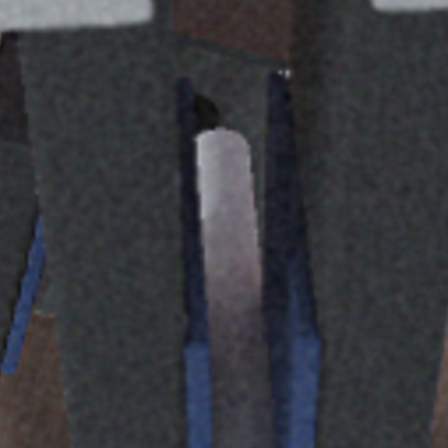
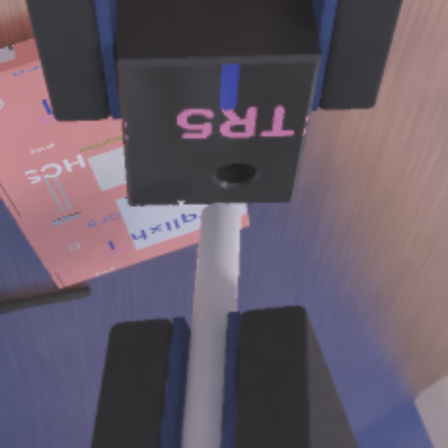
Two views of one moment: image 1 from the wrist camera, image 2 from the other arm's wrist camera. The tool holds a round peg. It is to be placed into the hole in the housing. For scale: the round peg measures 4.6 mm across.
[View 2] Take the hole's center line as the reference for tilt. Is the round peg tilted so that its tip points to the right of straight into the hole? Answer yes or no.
yes

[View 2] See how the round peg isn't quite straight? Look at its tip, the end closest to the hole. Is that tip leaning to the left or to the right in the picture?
Right

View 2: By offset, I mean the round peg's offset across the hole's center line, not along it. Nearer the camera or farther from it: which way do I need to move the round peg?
Nearer the camera.

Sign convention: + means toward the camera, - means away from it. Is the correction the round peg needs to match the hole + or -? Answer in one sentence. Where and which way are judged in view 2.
The correction is +.

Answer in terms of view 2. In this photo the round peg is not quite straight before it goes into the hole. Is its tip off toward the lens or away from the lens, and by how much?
Away from the lens, 11°

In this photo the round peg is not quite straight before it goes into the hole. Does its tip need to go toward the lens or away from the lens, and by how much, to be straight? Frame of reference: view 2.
Toward the lens, 11°
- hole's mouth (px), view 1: [190, 123]
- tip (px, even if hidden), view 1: [218, 145]
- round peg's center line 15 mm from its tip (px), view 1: [230, 291]
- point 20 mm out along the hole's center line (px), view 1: [182, 270]
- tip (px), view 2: [221, 211]
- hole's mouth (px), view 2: [236, 176]
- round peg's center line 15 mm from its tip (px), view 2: [213, 326]
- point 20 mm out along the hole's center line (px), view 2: [252, 344]
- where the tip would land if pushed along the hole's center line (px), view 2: [218, 181]
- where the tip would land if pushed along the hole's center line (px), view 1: [219, 119]

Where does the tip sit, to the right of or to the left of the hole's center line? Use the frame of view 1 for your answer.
right

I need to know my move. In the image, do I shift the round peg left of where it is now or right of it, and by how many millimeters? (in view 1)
Left of it, 2.3 mm

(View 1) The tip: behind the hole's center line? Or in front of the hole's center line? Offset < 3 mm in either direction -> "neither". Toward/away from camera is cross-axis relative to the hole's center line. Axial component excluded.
neither
